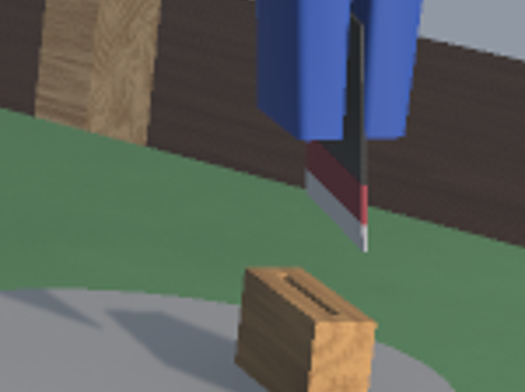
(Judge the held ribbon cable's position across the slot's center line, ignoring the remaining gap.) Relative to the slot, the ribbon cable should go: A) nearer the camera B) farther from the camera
B
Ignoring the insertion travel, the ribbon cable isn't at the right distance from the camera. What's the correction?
Move it farther from the camera.
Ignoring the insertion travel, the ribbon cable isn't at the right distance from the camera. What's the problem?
It's too close to the camera.
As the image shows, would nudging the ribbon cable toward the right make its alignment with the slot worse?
Yes
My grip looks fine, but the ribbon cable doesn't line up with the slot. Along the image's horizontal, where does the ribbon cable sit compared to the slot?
To the right of it.
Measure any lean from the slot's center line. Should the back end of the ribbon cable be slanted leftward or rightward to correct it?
It should be slanted rightward.
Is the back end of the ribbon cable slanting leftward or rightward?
It slants leftward.
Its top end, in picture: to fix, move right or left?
right
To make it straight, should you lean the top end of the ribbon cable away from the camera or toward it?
away
